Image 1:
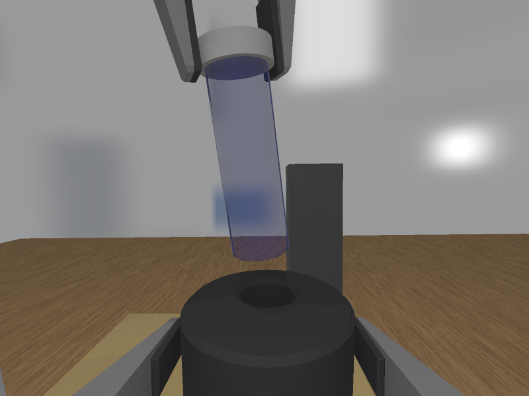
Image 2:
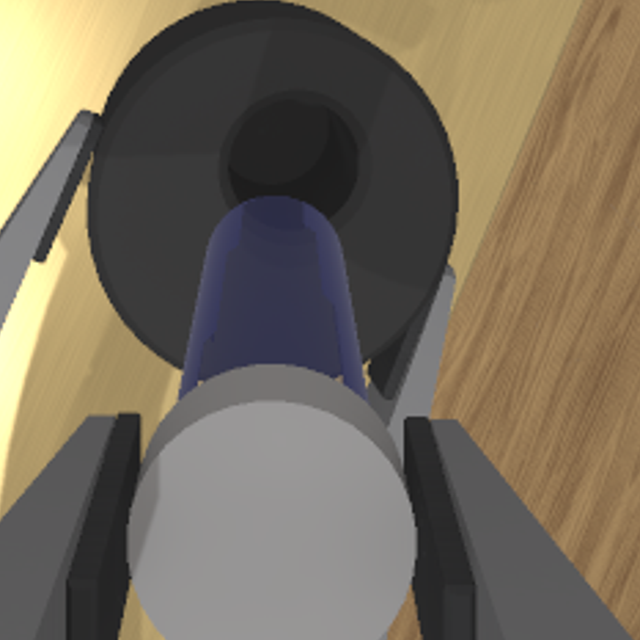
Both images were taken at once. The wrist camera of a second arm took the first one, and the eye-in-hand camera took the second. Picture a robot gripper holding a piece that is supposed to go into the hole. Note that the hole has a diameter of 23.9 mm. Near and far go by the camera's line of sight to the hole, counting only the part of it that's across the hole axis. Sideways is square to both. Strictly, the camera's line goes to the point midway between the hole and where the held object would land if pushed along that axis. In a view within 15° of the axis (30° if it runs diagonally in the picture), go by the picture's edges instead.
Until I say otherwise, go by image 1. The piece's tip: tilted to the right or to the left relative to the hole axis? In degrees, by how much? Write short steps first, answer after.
Tip at (261, 250)
50 mm back along its center line: (243, 118)
If it were straight, that would be at (260, 118)
The difference has a component of 16.7 px to the left
At about 2.78 px/mm, that's 16.7 / 2.78 = 6.0 mm
Its back end leans asin(6.0 / 50) = 7° that way, so its tip points to the right
Final answer: 7° right

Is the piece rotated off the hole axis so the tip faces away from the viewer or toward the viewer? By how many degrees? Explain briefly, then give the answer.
If it were straight, the piece would be seen about 72° from end-on
It's seen about 69° from end-on
Its back end leans 72 - 69 = 3° toward the viewer, so its tip points away from the viewer
Final answer: 3° away

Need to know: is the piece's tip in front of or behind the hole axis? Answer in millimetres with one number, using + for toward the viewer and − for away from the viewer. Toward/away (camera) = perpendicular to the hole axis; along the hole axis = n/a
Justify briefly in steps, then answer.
Image 1: tip at (261, 250), hole at (267, 290)
Image 2: tip at (274, 261), hole at (295, 167)
Let g be the gap along the axis, d the offset away from image 1's camera, and s the offset to the right in image 1
s ≈ -2.4 mm
In image 1 it looks 14.5 mm out along the axis: 0.9 g + 0.44 d = 14.5
In image 2 it looks -10.4 mm across the axis (right is positive): 0.8 d + 0.6 s = -10.4
Solving: g = 21.6 mm, d = -11.2 mm
Final answer: 11.2
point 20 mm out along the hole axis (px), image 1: (267, 246)
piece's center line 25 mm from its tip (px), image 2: (273, 325)
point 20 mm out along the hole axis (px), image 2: (314, 199)
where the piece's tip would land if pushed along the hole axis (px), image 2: (259, 220)
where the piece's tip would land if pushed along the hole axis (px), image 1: (261, 304)
